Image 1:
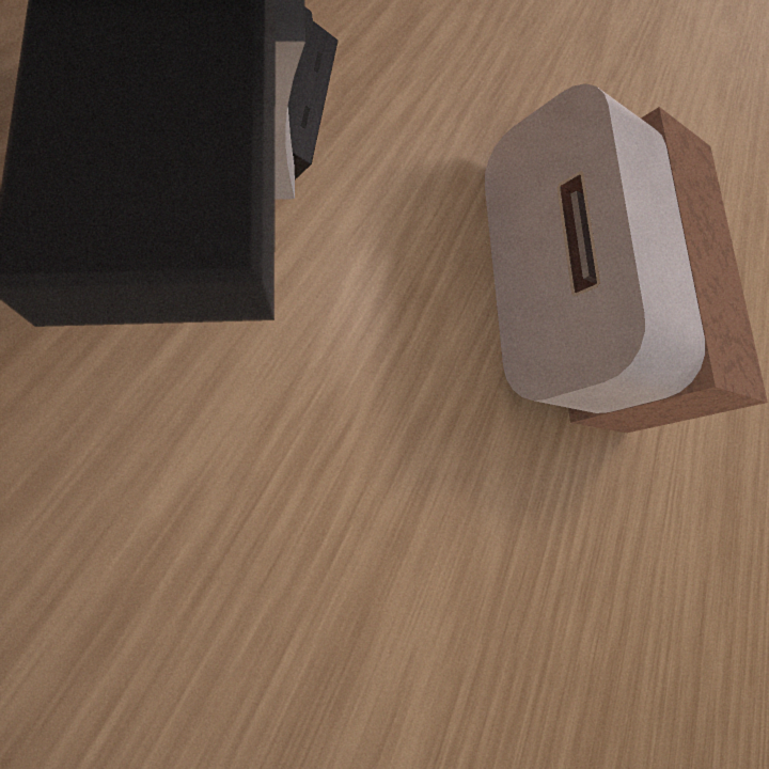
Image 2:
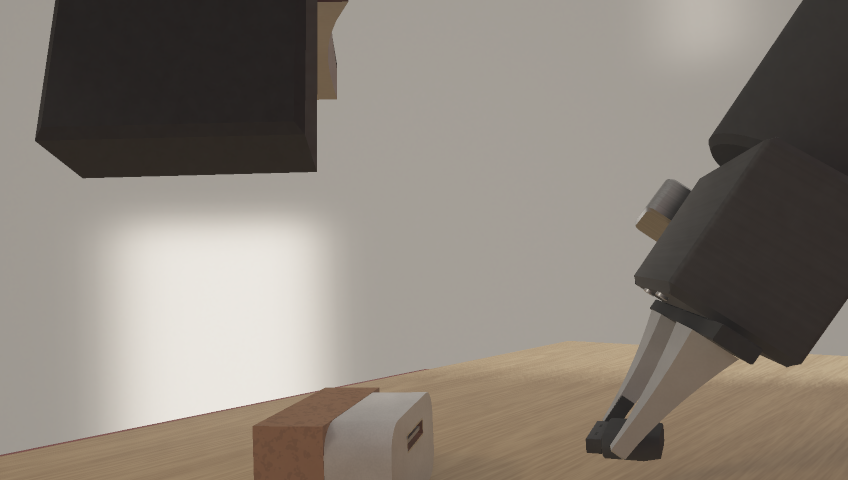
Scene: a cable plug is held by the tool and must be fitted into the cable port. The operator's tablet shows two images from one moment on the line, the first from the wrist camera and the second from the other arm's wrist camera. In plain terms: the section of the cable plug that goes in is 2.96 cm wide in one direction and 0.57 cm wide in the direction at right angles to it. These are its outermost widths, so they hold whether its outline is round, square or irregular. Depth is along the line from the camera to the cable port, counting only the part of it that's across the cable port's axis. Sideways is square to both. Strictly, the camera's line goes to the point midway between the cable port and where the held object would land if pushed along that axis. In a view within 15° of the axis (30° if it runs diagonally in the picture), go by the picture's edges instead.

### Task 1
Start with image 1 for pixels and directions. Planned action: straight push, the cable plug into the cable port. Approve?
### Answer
Not yet. Tilt the cable plug's tail end 8.5° down in the image and 8.6° towards the camera, pivoting on its leading end. Then push it straight in.
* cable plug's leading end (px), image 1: (317, 108)
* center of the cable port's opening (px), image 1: (577, 233)
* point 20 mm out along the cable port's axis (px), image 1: (525, 207)
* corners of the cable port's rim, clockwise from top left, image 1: (559, 186), (580, 173), (597, 283), (574, 293)
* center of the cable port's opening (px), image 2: (415, 434)
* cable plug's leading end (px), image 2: (591, 435)
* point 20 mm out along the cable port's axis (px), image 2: (459, 435)
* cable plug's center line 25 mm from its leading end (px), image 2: (654, 440)
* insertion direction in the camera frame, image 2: [-0.98, 0.05, 0.20]
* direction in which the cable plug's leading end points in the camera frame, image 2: [-0.91, 0.06, 0.40]
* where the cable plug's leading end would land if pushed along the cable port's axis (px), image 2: (415, 434)
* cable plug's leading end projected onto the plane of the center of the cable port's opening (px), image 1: (578, 233)
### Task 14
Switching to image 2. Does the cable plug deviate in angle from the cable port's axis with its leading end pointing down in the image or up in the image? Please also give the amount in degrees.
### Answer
up, 3.0°
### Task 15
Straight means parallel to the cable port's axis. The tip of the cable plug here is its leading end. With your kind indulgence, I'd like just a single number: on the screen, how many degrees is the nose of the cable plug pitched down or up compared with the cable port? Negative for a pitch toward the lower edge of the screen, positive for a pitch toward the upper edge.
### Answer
+3.0°
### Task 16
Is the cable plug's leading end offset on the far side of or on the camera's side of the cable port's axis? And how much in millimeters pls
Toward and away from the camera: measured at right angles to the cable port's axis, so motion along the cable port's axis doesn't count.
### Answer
far side, 0.1 mm
